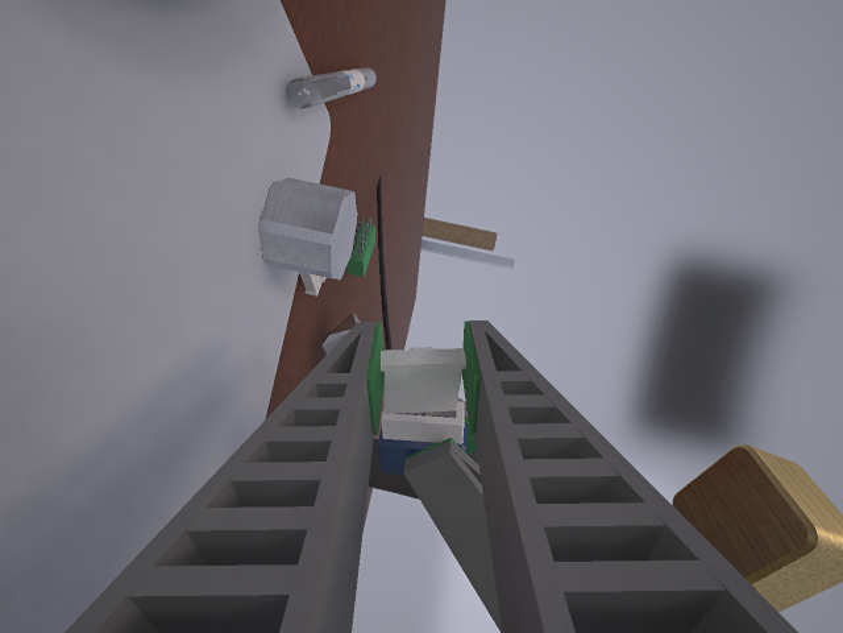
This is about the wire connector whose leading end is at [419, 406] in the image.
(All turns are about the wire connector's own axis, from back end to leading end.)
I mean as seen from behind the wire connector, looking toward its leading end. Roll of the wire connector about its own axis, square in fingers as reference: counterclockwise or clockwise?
counterclockwise

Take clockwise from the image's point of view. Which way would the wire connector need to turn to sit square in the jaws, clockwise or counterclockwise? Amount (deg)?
5.3° clockwise

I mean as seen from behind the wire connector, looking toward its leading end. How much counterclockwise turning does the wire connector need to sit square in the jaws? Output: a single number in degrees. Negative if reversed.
-5.3
